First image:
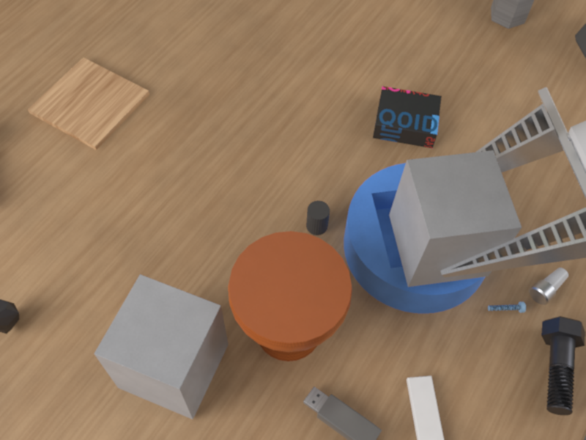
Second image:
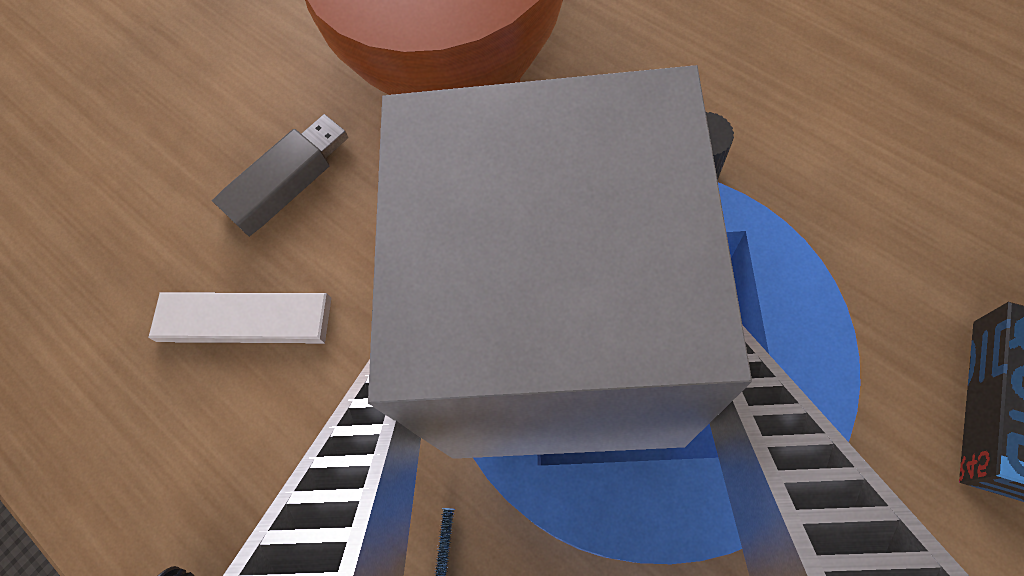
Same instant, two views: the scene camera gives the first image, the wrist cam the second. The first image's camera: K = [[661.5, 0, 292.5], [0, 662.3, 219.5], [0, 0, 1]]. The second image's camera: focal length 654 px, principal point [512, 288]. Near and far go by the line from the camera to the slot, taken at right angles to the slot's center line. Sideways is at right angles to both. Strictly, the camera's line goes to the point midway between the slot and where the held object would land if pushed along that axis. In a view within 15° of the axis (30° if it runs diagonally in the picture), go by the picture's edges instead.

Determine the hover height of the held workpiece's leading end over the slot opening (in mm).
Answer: 10.5 mm
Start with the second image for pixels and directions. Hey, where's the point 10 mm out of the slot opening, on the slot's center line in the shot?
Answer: [651, 329]
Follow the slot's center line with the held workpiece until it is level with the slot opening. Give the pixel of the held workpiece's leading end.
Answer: [560, 354]
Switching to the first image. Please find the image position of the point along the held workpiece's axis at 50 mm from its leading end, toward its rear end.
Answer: [455, 207]
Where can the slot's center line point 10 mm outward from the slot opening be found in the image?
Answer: [425, 216]
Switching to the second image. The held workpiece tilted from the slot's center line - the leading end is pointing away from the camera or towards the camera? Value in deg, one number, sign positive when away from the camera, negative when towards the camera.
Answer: 1
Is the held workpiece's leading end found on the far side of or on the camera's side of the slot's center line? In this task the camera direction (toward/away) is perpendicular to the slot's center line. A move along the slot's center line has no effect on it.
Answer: Camera's side
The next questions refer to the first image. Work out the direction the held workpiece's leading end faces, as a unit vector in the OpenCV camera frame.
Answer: [-0.03, 0.50, 0.87]
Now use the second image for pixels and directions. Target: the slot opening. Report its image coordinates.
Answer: [647, 341]
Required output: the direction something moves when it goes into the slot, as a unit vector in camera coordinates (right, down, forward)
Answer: [0.08, 0.38, 0.92]
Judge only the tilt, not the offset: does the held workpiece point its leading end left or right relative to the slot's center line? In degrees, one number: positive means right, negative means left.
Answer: 1
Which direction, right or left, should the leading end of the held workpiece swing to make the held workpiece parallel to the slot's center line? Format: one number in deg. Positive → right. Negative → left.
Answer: -1
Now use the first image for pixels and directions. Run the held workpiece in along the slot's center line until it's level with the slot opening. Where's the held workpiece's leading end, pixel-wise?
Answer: [434, 252]
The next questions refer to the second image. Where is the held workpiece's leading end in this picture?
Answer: [560, 342]
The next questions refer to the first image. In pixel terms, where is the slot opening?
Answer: [423, 224]
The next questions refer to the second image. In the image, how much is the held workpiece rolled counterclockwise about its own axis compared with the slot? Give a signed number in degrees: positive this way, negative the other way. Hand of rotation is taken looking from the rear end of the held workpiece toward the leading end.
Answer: 0
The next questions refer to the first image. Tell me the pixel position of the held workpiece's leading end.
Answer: [437, 245]
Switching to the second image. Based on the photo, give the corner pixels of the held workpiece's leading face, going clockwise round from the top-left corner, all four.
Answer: [452, 251], [657, 236], [684, 447], [453, 458]
